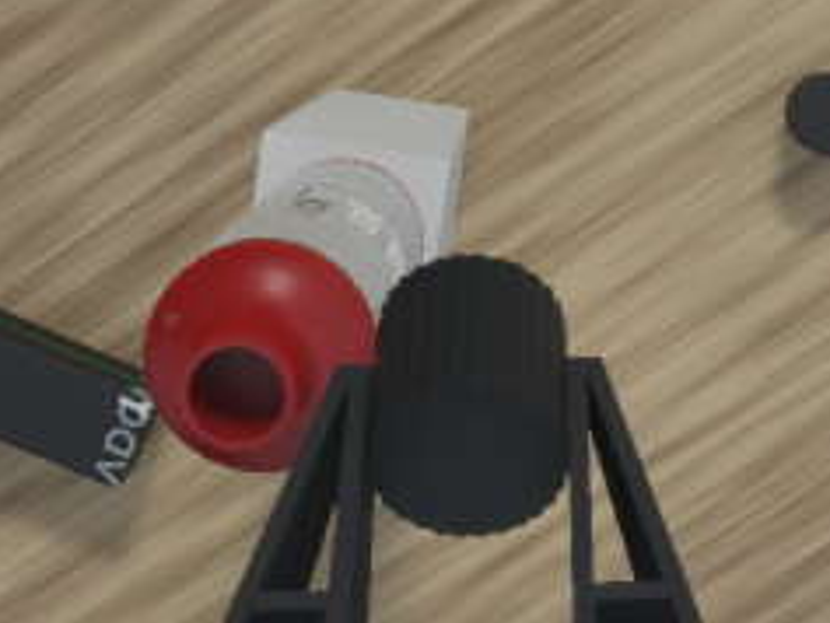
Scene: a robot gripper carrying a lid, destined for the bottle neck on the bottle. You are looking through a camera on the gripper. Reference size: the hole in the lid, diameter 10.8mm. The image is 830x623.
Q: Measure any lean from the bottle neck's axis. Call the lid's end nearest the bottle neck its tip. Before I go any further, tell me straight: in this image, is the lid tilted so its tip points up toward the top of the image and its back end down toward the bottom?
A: Yes
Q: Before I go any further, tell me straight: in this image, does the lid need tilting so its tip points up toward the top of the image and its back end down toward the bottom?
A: No
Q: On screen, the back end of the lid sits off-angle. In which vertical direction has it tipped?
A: Down
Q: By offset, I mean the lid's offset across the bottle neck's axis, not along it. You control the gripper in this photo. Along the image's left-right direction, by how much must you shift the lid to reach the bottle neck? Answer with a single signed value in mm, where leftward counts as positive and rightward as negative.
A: +20.2 mm
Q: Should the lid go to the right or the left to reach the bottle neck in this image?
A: The left
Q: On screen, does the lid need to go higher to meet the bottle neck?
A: No
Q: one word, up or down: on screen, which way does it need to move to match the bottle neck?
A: down
